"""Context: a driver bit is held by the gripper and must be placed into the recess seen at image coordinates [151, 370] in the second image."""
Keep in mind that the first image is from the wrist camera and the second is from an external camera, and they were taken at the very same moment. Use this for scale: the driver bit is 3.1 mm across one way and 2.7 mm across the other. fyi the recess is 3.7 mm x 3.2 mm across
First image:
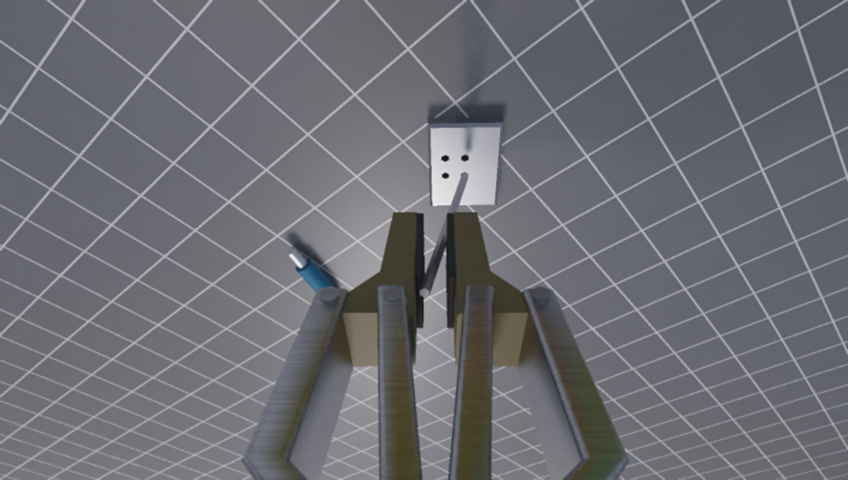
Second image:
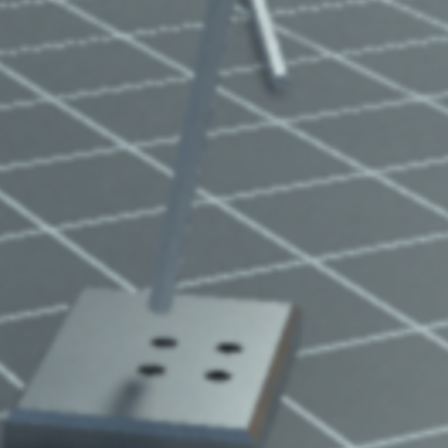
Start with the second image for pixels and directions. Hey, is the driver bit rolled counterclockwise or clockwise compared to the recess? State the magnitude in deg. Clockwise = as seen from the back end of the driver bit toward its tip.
Hard to tell from this view: somewhere between 18° clockwise and 18° counterclockwise. A closer look or another angle would help.

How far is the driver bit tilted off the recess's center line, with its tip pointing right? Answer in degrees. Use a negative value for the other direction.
-8

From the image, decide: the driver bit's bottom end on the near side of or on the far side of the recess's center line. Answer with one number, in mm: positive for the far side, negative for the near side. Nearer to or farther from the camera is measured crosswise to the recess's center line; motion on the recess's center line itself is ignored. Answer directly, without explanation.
3.8

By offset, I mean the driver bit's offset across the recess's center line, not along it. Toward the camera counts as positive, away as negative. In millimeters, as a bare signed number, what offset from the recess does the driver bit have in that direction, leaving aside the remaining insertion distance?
-3.8

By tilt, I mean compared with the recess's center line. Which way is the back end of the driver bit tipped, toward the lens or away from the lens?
Toward the lens
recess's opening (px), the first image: (465, 158)
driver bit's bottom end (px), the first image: (465, 175)
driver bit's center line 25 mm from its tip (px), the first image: (455, 203)
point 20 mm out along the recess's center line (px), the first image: (467, 188)
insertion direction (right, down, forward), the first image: [0.00, -0.68, 0.73]
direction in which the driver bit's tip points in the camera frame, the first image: [0.19, -0.50, 0.84]
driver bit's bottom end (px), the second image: (159, 308)
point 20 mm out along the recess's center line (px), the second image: (154, 208)
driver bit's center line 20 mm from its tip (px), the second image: (187, 166)
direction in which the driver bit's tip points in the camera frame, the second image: [-0.12, 0.75, 0.65]
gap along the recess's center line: 6.3 mm
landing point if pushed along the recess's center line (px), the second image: (158, 357)
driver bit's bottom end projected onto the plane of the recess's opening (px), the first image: (464, 166)
